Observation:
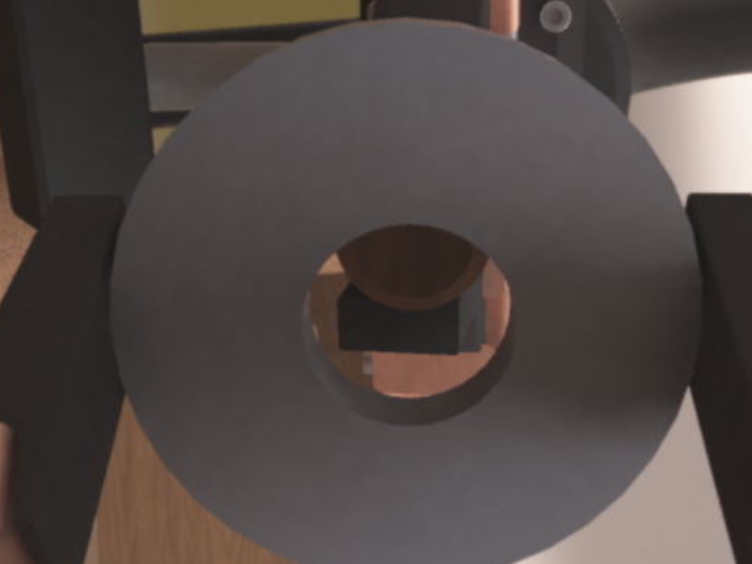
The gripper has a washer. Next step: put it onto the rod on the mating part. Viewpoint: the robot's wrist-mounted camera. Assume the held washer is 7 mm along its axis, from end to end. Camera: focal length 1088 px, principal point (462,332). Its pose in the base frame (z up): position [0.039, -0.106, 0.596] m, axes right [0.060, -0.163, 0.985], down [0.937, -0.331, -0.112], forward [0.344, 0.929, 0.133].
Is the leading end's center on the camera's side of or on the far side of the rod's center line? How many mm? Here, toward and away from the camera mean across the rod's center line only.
Far side, 3.4 mm
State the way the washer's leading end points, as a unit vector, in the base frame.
[0.00, 0.99, 0.11]
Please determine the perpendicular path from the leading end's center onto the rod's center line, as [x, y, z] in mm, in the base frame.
[-3.4, -0.1, 0.4]
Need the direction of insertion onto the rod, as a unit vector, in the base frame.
[0.00, 0.99, 0.13]
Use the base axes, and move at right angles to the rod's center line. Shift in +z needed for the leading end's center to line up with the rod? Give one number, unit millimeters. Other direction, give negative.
0.4
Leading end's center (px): (409,304)
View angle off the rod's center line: 15°
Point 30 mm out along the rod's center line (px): (409,343)
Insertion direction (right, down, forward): [-0.03, -0.34, 0.94]
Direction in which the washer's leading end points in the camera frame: [-0.05, -0.34, 0.94]
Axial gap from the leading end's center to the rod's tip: 10.8 mm
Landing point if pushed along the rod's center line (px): (411,271)
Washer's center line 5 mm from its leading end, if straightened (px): (409,322)
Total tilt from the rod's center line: 1°
